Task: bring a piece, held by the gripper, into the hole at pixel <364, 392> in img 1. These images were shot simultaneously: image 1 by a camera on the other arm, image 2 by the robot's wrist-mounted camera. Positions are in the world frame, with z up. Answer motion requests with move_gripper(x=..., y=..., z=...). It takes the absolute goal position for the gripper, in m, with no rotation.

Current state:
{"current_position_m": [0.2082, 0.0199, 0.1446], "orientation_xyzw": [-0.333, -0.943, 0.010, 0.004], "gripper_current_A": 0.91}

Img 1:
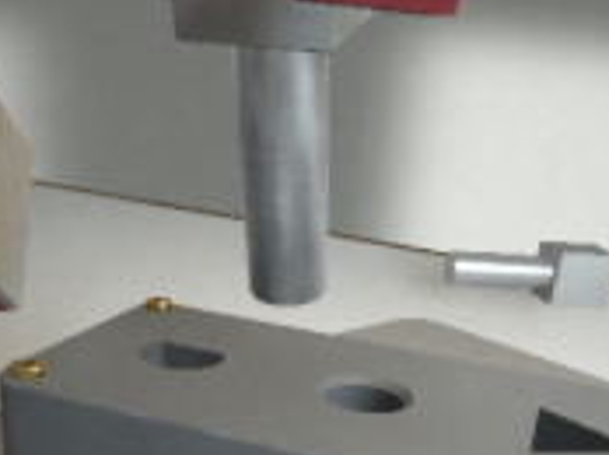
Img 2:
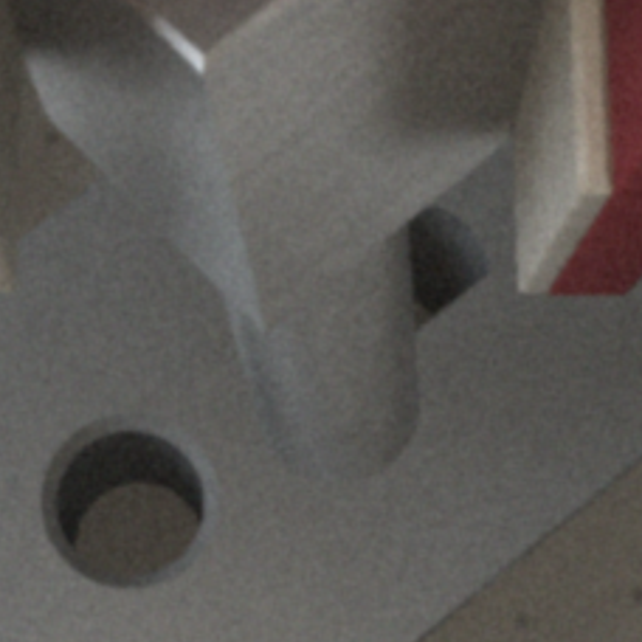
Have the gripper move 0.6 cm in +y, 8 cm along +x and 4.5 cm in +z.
move_gripper(x=0.2882, y=0.0259, z=0.1896)
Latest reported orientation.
[-0.333, -0.943, 0.010, 0.004]
